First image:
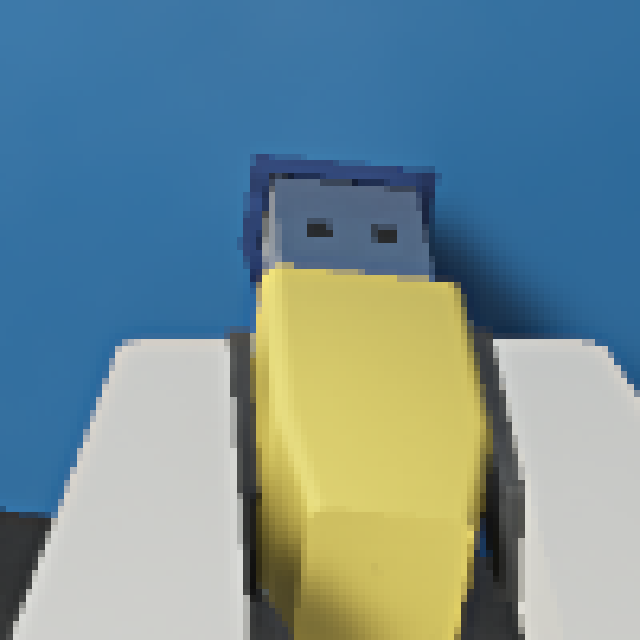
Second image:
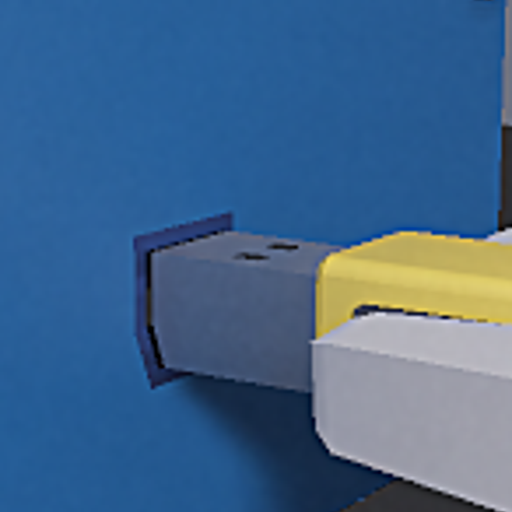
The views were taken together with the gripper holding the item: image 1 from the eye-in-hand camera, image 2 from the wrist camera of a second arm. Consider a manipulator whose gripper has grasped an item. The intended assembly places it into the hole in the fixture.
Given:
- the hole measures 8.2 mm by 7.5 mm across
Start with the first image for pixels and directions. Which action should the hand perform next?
It's lined up and straight, so slide it straight in.
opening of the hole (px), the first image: [334, 239]
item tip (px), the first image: [335, 239]
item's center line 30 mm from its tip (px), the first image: [379, 560]
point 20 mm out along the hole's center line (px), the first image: [360, 439]
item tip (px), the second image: [188, 299]
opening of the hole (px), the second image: [185, 300]
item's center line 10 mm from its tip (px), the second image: [329, 321]
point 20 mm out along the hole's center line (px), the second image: [477, 345]
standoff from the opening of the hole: 0.2 mm
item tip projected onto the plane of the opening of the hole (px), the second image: [185, 298]
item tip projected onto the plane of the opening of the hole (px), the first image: [335, 238]
